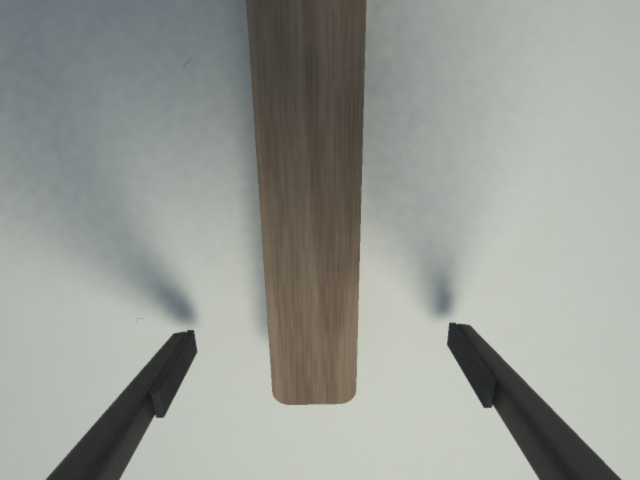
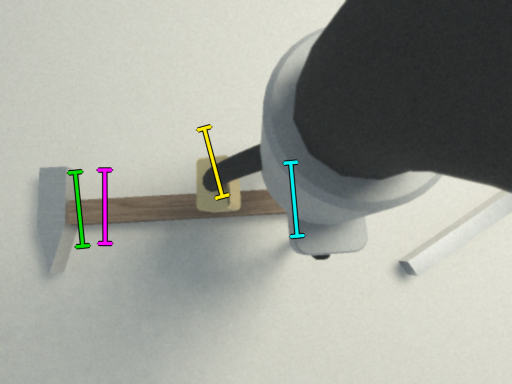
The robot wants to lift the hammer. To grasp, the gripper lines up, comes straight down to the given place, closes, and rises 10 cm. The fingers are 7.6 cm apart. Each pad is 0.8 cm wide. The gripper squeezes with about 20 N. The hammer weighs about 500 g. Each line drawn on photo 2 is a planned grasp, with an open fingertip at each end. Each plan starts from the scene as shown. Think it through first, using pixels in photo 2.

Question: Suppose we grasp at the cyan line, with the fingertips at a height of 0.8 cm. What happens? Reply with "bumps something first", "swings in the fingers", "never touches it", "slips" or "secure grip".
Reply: Open fingertips: [290, 162] and [297, 236]
Way in: clear.
The fingers overlap it by 1.1 cm from their tips.
Width at the pads: 2.3 cm
Once gripped, the pads press on it head-on.
Weight: about 500 g
Center of mass: [76, 209], 21.9 cm horizontally from the middle of where it's gripped
That's more twist than the pads can resist.
Answer: swings in the fingers

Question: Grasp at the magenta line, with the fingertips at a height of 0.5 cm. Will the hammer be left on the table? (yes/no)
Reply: Open fingertips: [104, 170] and [105, 243]
Way in: clear.
The fingers overlap it by 1.5 cm from their tips.
Width at the pads: 2.3 cm
Once gripped, the pads press on it head-on.
Weight: about 500 g
Center of mass: [76, 209], 2.6 cm horizontally from the middle of where it's gripped
The pads can hold that.
Answer: no
